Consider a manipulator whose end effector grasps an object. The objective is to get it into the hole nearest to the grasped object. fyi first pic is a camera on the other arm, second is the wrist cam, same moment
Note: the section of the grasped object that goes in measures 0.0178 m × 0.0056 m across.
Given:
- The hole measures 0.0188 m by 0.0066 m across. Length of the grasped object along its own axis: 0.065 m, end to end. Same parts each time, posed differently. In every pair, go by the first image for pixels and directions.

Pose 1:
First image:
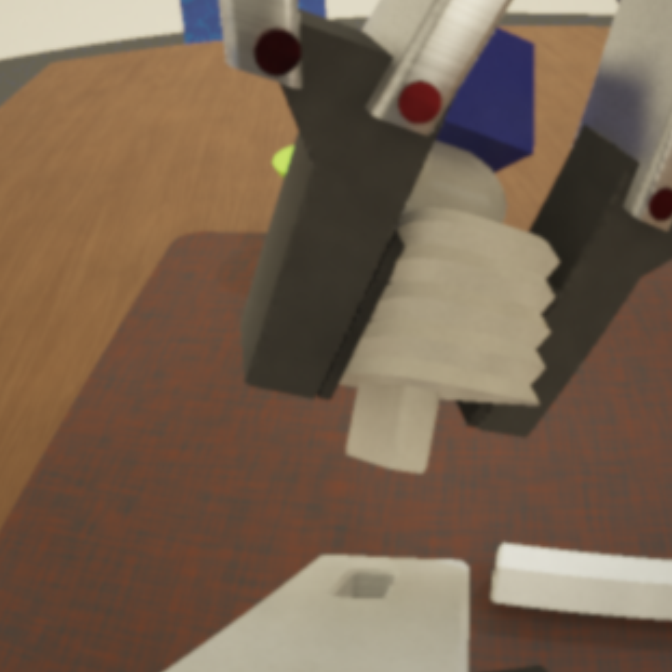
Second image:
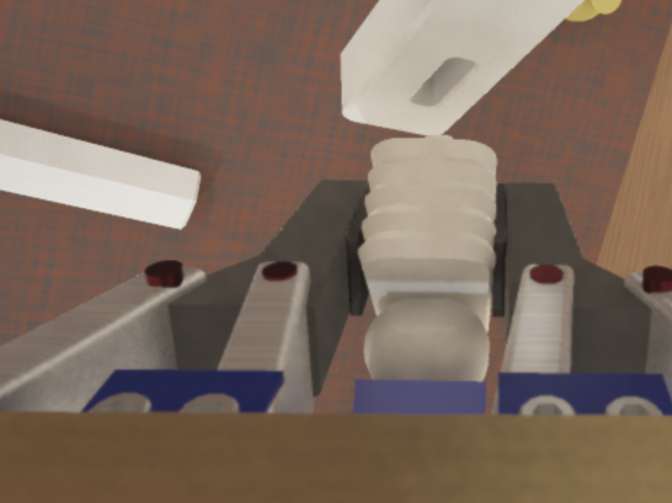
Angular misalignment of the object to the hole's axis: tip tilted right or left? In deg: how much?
9.3 degrees left

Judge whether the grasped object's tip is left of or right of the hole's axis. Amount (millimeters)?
1.7 mm right

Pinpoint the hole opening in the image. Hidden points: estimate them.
[366, 581]

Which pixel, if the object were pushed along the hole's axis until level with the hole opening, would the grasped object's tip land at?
[378, 580]

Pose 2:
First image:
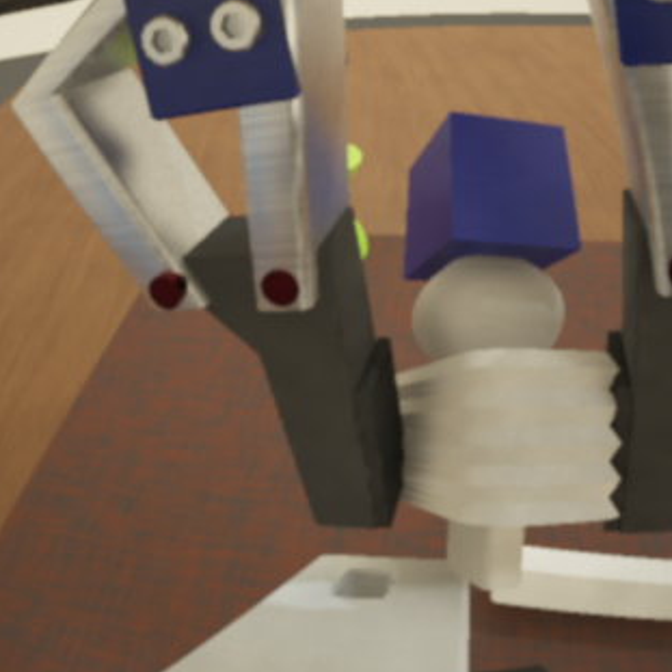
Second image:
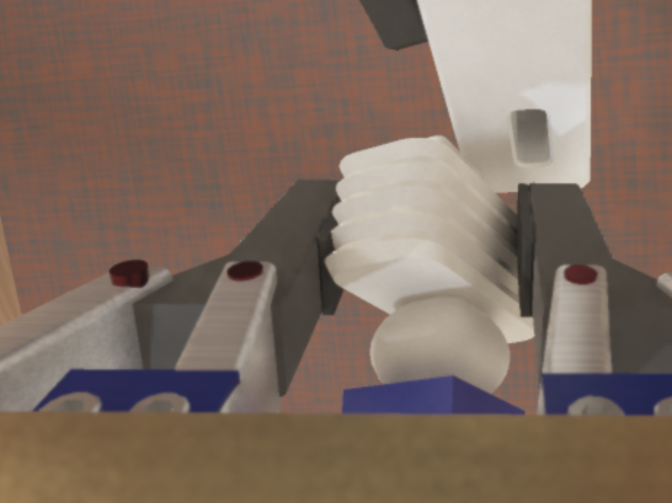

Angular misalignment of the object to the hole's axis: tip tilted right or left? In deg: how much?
0.0 degrees

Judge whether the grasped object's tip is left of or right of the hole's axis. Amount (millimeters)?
16.3 mm right

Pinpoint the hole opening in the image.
[366, 581]

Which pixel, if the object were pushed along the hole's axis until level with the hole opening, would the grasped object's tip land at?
[481, 578]
